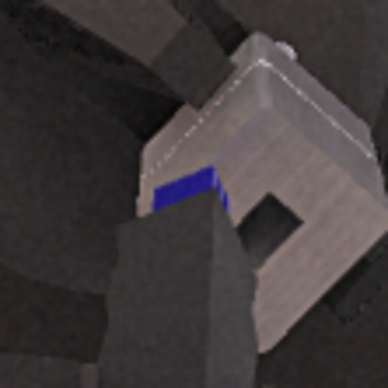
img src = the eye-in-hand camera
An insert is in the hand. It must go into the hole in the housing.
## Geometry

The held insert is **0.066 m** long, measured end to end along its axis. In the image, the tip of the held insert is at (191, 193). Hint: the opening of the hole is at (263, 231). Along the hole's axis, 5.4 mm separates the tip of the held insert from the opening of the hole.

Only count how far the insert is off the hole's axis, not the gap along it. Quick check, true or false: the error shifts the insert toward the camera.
True
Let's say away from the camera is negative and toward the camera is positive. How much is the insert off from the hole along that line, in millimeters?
+5.0 mm
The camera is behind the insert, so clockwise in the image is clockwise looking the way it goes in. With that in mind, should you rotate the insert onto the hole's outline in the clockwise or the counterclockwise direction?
Rotate it in the counterclockwise direction.
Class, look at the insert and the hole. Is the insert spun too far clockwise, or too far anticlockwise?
clockwise
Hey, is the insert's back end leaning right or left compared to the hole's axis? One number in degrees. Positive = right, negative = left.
-1
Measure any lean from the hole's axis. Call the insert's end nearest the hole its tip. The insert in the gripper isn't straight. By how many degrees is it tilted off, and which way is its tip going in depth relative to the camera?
2°, tip toward the camera
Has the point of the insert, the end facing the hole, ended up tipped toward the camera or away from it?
Toward the camera
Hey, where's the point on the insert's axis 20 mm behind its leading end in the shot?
(184, 295)
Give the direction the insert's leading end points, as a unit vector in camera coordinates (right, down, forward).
[0.11, -0.20, 0.97]
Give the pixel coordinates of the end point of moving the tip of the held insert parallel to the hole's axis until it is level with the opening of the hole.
(192, 171)
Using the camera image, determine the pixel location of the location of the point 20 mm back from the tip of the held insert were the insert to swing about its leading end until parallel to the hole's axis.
(191, 286)
